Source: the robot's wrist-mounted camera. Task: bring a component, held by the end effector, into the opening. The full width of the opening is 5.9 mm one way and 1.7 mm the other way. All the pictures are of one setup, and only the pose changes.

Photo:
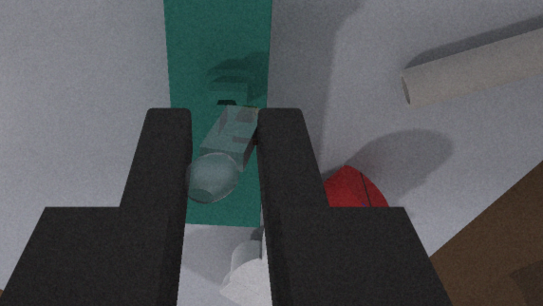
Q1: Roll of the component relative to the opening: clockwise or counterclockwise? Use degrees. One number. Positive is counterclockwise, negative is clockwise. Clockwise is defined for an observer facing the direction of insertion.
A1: 0
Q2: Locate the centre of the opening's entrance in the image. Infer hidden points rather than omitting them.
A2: [226, 102]
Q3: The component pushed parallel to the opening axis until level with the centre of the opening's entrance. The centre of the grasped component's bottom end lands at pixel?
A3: [250, 103]

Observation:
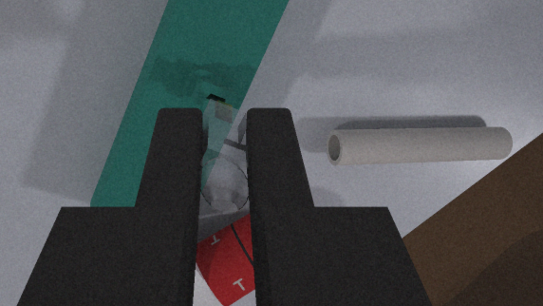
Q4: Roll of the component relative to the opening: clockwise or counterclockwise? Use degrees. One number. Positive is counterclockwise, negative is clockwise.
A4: 2
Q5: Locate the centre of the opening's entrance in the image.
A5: [216, 99]
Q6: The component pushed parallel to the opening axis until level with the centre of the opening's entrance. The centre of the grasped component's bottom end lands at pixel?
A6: [222, 101]
